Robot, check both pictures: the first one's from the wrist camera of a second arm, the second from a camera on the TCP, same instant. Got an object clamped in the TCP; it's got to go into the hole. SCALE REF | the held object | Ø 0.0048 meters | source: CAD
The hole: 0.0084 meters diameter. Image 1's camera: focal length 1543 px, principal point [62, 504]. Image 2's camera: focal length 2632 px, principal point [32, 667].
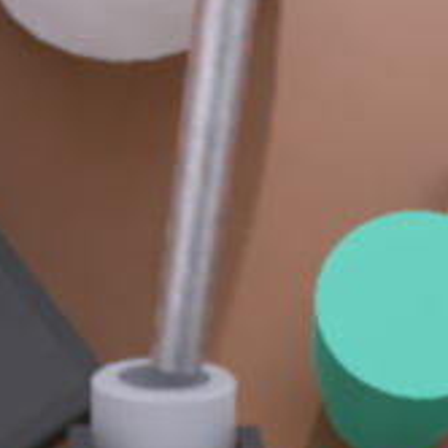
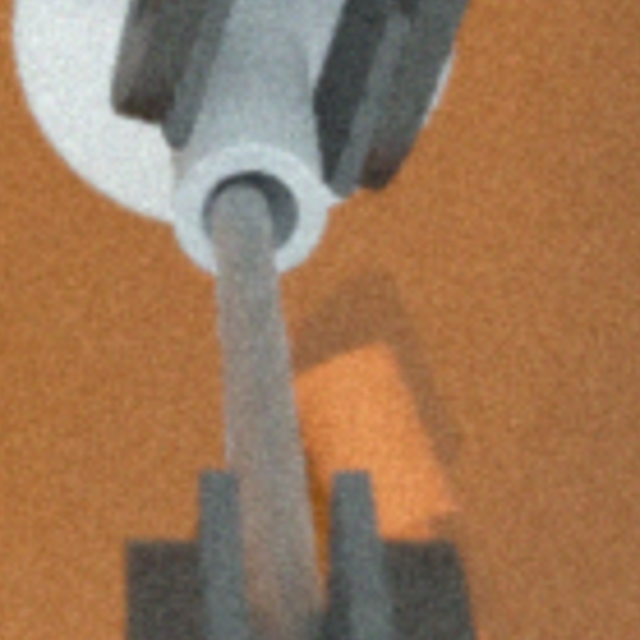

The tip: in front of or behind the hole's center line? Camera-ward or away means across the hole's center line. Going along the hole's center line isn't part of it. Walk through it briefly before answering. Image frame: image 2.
Image 2: tip at [240, 213], hole at [249, 215]
Image 1: tip at [177, 361], hole at [163, 376]
Let g be the gap along the axis, d the offset away from image 2's camera, and s the offset to the right in image 2
s ≈ -0.7 mm
In image 2 it looks -0.2 mm out along the axis: 0.46 g + 0.89 d = -0.2
In image 1 it looks 1.4 mm out along the axis: 0.96 g + 0.25 d - 0.13 s = 1.4
Solving: g = 1.6 mm, d = -1.1 mm
=> in front
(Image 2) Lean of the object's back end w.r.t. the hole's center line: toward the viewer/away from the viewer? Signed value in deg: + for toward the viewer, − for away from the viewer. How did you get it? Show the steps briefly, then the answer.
If it were straight, the object would be seen about 27° from end-on
It's seen about 15° from end-on
Its back end leans 27 - 15 = 12° toward the viewer, so its tip points away from the viewer
=> 12
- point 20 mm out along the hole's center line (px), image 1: [169, 149]
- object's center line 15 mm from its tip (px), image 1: [198, 201]
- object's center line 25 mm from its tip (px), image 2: [249, 299]
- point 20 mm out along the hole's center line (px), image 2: [259, 333]
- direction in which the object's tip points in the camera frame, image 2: [0.05, -0.41, 0.91]
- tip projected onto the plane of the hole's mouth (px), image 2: [240, 204]
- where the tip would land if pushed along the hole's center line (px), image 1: [176, 378]
